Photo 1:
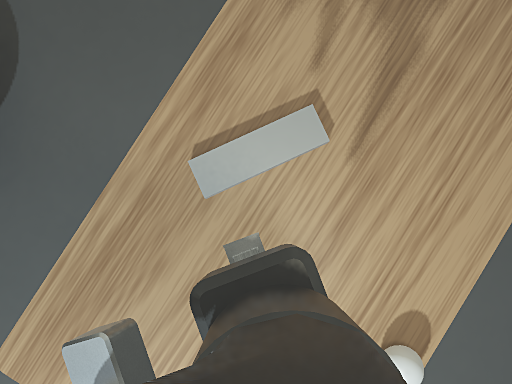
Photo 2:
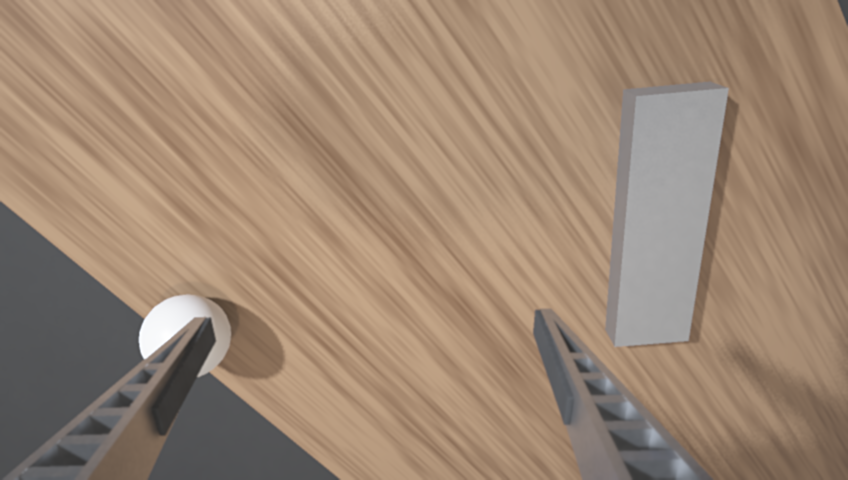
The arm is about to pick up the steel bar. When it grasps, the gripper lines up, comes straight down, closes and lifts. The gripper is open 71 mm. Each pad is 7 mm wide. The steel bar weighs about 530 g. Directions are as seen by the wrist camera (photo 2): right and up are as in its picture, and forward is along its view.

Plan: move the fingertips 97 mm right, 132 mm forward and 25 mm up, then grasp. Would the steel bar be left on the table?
Yes

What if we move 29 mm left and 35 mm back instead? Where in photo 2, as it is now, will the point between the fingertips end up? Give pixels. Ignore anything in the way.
(167, 360)

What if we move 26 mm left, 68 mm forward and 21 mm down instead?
(317, 354)

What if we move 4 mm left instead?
(354, 324)

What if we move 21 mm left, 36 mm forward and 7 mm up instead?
(312, 281)
